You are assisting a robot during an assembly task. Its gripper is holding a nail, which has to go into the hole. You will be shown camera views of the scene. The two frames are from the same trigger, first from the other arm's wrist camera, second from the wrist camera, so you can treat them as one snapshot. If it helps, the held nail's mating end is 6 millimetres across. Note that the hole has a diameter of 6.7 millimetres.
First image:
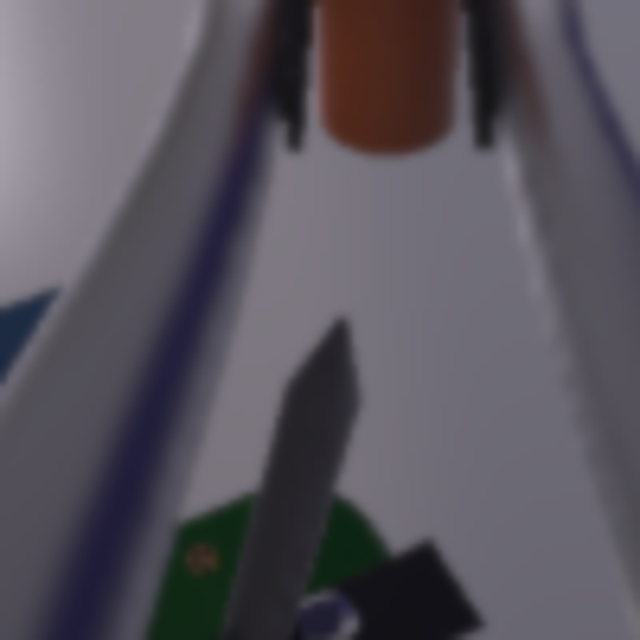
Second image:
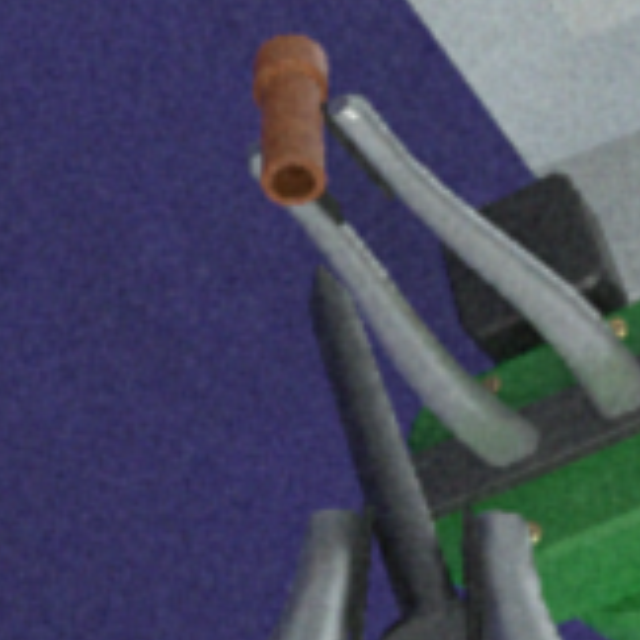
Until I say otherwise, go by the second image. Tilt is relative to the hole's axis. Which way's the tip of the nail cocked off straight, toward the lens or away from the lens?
Away

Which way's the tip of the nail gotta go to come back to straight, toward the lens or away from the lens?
Toward

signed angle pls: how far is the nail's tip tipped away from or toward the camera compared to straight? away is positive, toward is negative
+7°

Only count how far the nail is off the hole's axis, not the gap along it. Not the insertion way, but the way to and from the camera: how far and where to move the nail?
1 mm farther from the camera

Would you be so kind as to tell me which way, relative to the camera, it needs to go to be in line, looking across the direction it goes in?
Away from the camera

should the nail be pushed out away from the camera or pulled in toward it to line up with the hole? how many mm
pushed out away from the camera, 1 mm

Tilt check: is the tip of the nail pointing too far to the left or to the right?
left

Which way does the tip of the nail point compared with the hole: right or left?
Left

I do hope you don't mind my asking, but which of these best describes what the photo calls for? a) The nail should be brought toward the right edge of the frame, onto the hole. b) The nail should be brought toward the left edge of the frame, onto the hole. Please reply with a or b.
b

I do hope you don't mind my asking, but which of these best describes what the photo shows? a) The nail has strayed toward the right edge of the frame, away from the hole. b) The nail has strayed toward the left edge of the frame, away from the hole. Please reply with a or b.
a

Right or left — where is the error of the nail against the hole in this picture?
Right
